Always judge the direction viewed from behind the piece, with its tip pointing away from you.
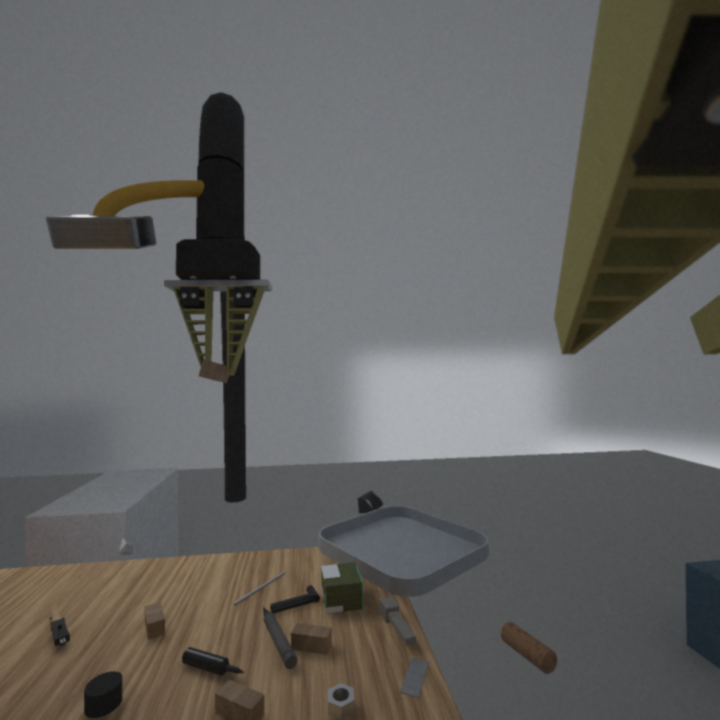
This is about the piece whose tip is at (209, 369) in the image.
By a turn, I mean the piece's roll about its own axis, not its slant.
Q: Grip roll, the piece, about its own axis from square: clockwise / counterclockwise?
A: Counterclockwise
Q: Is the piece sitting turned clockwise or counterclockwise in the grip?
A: Counterclockwise
